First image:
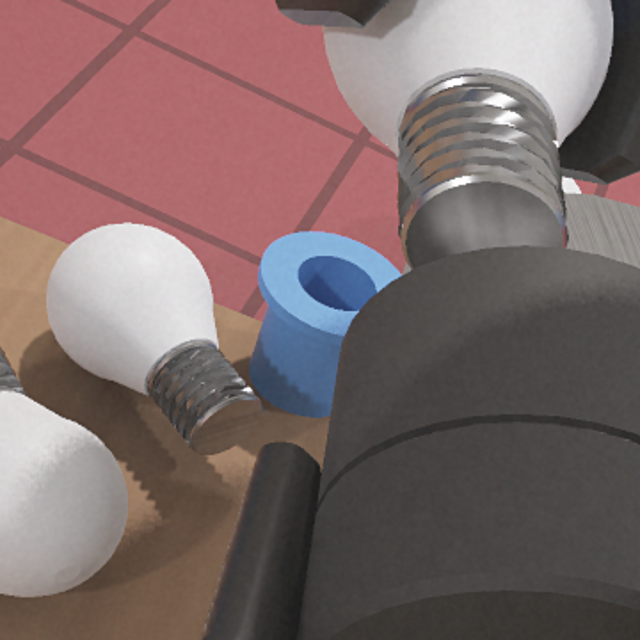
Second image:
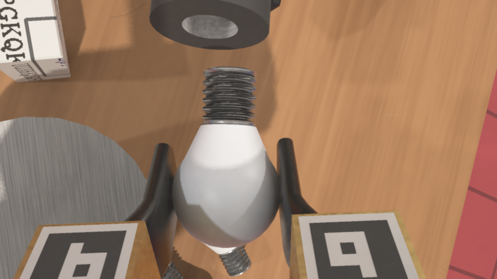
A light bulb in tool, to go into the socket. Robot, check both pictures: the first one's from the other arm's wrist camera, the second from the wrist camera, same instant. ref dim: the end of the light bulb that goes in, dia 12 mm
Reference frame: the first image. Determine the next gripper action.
Tilt the light bulb's rear end 6° to the right and 4° toward the viewer, pivoting on its leading end. Shift the light bulb 4.1 mm to the right and 3.1 mm away from the viewer. Then push it straight in.
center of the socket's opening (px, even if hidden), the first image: [535, 386]
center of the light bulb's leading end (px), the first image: [484, 243]
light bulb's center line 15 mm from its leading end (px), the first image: [475, 111]
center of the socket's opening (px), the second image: [210, 27]
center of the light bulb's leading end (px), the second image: [230, 71]
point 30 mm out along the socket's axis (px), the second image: [198, 161]
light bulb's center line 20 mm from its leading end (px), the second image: [227, 163]
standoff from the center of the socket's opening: 9.9 mm
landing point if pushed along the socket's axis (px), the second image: [233, 29]
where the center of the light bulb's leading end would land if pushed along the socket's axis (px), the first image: [476, 351]
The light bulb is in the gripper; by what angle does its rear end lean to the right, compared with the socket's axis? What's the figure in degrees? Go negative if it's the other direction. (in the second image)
3
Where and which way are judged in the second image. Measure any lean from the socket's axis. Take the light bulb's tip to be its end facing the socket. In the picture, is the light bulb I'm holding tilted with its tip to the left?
Yes
